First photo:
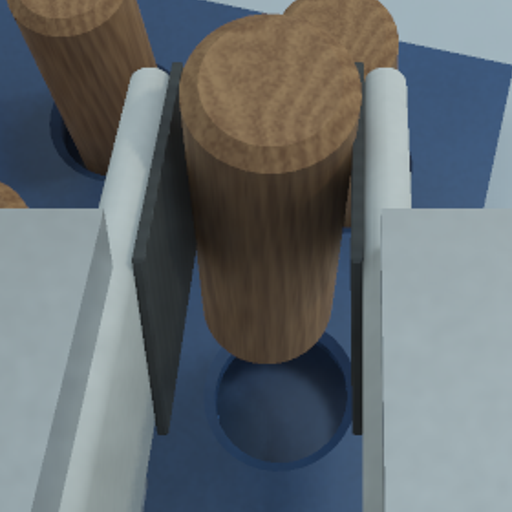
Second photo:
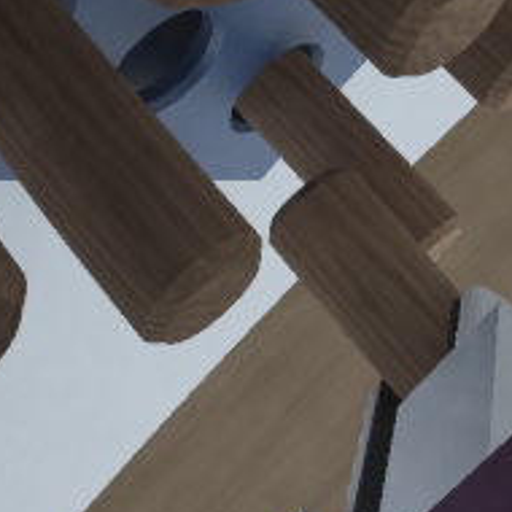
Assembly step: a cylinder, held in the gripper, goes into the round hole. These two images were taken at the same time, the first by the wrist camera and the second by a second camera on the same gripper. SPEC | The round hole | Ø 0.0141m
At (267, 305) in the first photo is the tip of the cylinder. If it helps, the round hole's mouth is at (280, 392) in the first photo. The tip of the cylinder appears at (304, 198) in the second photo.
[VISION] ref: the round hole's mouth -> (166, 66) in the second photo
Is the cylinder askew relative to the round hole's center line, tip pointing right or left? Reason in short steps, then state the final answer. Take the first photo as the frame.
Tip at (267, 305)
30 mm back along its center line: (269, 164)
If it were straight, that would be at (239, 179)
The difference has a component of 29.7 px right
At about 14.01 px/mm, that's 29.7 / 14.01 = 2.1 mm
Its rear end leans asin(2.1 / 30) = 4° that way, so its tip points left
=> left
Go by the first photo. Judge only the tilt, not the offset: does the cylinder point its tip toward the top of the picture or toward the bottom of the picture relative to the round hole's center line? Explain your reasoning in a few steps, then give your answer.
Tip at (267, 305)
30 mm back along its center line: (269, 164)
If it were straight, that would be at (239, 179)
The difference has a component of 15.2 px toward the top of the picture
At about 12.93 px/mm, that's 15.2 / 12.93 = 1.2 mm
Its rear end leans asin(1.2 / 30) = 2° that way, so its tip points toward the bottom of the picture
=> down
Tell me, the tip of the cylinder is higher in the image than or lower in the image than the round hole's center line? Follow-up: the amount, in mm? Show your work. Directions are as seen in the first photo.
Tip at (267, 305), round hole at (280, 392)
Gap along the axis ≈ 21.5 mm
Pushed straight in, it lands at (281, 366)
Its miss has a component of 26.4 px toward the top of the picture
Scale that way ≈ 9.38 px/mm
Offset = 26.4 / 9.38 = 2.8 mm
=> higher, 2.8 mm
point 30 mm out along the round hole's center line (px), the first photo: (259, 307)
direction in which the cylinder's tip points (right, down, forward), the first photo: [-0.07, 0.48, 0.87]
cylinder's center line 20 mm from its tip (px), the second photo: (428, 344)
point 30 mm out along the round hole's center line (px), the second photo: (343, 262)
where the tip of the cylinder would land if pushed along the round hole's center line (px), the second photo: (184, 64)
